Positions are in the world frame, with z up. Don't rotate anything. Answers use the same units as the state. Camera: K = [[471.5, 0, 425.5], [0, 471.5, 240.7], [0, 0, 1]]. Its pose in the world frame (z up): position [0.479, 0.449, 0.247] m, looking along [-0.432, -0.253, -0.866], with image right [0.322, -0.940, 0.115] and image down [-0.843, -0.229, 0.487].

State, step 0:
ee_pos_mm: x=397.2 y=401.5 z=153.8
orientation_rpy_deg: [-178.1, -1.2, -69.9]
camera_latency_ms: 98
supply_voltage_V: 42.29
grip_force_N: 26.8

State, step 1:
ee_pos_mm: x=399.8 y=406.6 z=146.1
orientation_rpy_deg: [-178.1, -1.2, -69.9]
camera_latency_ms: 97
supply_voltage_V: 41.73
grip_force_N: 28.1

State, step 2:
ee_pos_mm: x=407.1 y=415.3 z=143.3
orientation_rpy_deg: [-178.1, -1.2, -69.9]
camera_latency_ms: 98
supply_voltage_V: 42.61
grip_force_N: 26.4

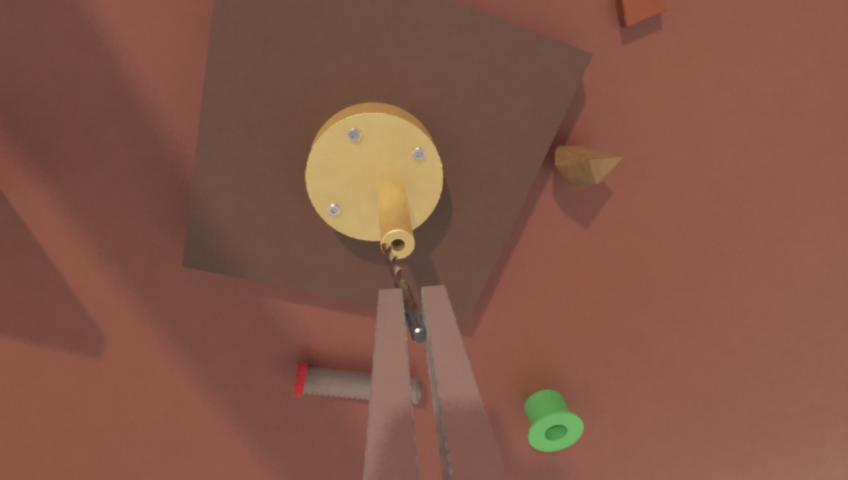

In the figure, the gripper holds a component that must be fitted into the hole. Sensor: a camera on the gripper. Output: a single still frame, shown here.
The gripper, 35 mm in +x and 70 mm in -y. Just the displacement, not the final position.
x=35.0 y=-70.0 z=0.0
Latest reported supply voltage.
42.61 V
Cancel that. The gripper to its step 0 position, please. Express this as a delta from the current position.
x=-9.9 y=-13.8 z=10.5
